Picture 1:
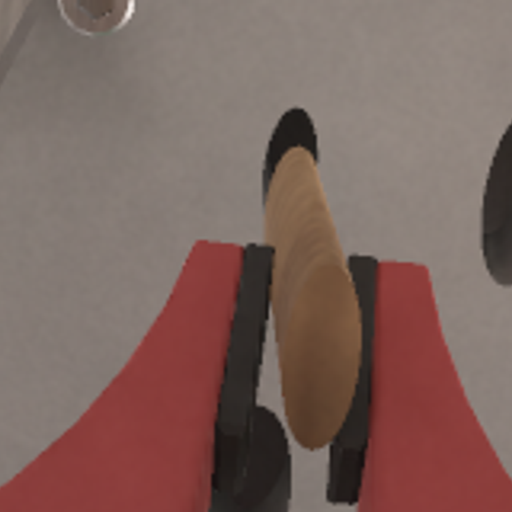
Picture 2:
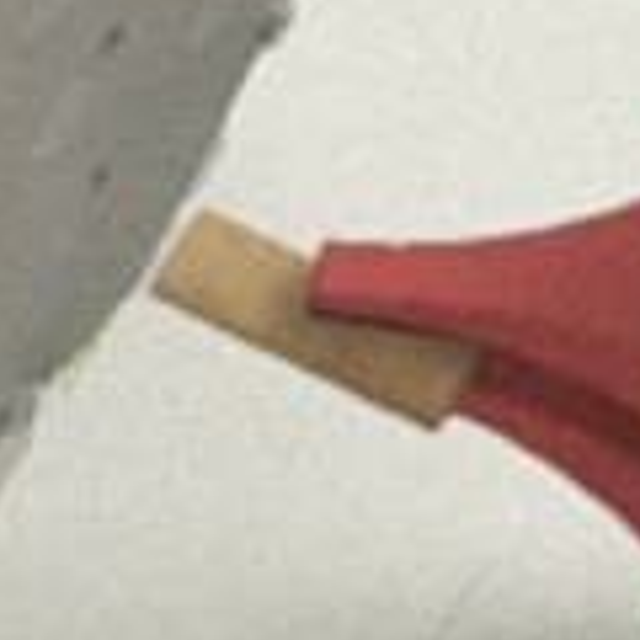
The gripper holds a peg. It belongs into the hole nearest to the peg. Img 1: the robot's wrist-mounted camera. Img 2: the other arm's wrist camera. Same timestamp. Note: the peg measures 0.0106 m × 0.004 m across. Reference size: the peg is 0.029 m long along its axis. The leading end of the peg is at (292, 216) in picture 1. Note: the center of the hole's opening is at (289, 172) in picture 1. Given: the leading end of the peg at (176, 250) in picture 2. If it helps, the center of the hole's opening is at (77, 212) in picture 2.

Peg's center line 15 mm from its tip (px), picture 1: (304, 277)
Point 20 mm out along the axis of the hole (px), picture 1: (284, 250)
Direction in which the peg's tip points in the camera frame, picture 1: [-0.08, -0.04, 1.00]
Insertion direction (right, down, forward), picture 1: [-0.01, -0.07, 1.00]
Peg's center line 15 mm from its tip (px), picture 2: (321, 320)
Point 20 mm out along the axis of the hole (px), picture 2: (271, 305)
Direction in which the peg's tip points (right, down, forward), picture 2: [-0.85, -0.45, 0.27]
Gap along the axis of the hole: 10.0 mm
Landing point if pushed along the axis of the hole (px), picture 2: (80, 204)
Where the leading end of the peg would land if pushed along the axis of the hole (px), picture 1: (294, 180)
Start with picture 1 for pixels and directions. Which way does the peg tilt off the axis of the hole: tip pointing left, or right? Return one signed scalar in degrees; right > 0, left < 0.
-4
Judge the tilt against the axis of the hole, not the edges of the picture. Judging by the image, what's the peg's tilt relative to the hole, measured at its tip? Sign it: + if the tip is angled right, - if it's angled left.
-4°
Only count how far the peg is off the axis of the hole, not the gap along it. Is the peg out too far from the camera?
Yes
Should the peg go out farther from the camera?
No
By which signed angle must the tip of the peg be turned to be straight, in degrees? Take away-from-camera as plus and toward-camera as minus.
-2°
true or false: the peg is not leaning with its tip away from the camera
false
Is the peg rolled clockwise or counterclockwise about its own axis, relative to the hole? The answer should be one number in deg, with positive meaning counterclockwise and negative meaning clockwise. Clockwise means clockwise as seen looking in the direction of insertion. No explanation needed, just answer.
2
